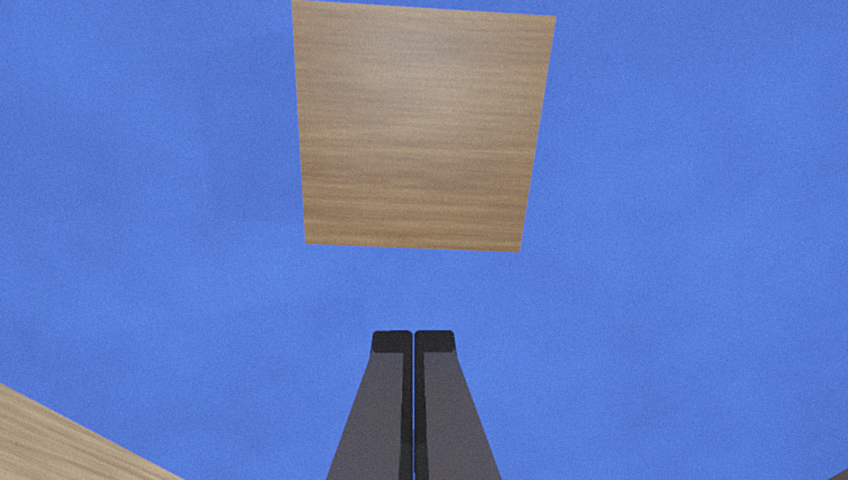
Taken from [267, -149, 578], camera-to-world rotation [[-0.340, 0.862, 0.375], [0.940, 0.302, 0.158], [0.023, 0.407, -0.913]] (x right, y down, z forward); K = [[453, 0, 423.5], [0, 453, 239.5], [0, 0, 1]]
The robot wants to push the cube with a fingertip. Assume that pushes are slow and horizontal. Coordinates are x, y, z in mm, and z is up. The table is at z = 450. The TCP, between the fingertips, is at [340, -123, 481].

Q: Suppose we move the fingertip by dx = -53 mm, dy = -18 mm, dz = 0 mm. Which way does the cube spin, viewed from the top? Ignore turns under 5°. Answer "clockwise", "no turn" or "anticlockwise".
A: no turn

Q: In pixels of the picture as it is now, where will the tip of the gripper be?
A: [416, 145]

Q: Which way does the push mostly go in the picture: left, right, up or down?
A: up

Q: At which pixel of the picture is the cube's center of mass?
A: [417, 121]
